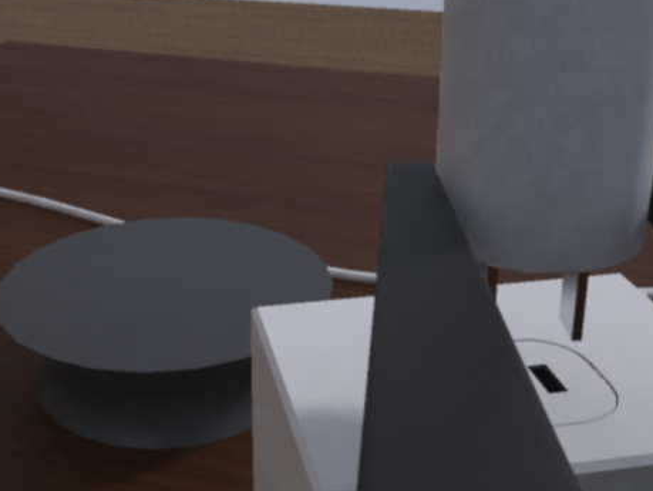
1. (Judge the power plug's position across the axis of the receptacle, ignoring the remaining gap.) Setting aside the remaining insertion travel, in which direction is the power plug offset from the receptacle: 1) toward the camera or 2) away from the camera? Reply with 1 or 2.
1
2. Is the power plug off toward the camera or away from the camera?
toward the camera
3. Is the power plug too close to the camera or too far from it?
Too close
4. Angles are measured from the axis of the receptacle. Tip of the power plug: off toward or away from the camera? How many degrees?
Away, 3°
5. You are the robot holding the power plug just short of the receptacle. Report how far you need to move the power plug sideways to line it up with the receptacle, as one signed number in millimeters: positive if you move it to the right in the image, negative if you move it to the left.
-2 mm
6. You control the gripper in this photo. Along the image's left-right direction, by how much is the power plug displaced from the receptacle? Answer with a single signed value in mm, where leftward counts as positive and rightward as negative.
-2 mm
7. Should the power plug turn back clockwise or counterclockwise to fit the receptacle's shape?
counterclockwise
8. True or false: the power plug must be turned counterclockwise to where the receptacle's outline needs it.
True
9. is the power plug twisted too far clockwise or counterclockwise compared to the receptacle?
clockwise
